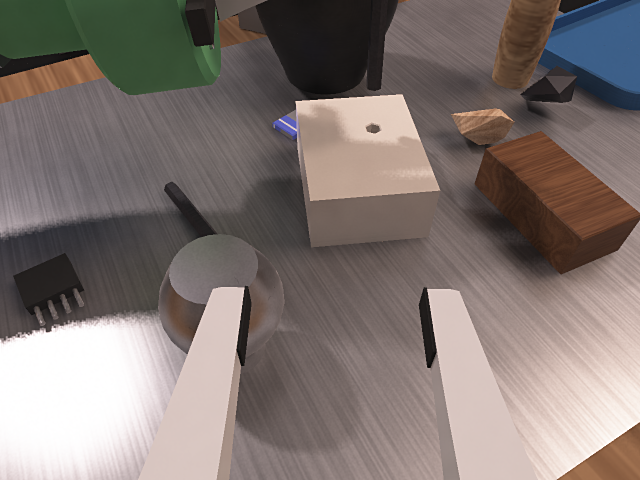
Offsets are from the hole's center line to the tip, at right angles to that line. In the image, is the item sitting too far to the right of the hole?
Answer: No
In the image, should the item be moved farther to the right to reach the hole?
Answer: Yes
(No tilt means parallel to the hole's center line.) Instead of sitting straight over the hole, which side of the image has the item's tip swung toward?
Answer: Right
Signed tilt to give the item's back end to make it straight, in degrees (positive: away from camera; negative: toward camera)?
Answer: -5°
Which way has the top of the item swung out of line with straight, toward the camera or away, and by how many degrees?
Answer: Away from the camera, 5°
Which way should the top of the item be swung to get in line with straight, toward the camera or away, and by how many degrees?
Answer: Toward the camera, 5°
